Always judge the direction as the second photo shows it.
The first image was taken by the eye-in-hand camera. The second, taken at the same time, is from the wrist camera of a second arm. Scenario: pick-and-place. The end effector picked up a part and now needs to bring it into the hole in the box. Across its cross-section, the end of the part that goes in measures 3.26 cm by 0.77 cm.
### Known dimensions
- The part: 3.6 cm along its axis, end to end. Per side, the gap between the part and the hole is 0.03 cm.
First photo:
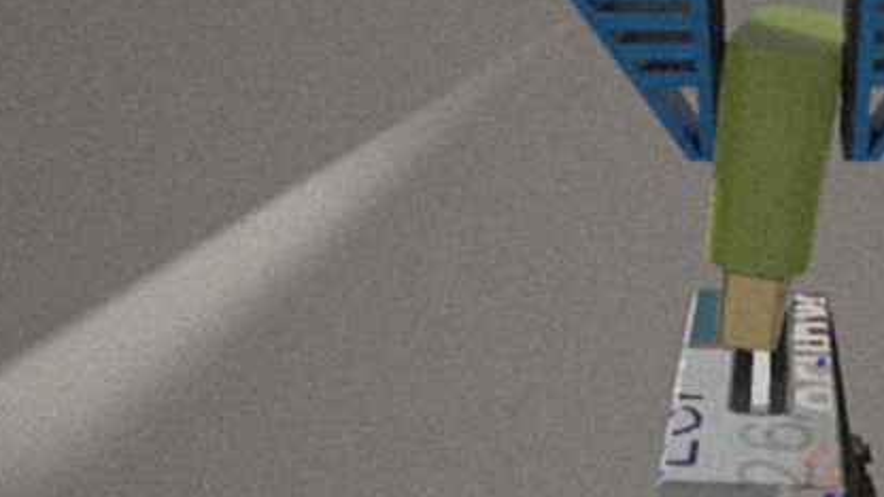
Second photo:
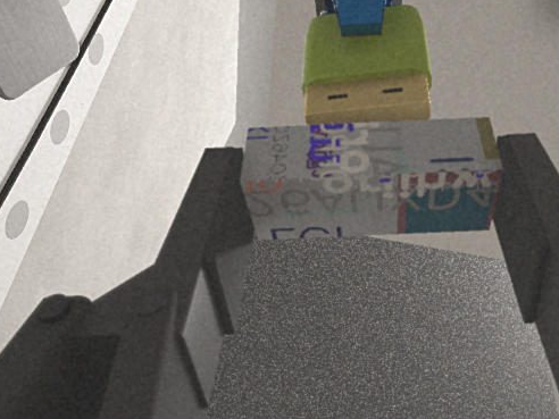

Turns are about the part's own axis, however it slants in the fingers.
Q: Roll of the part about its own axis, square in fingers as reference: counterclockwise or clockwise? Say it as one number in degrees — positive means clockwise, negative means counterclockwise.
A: -6
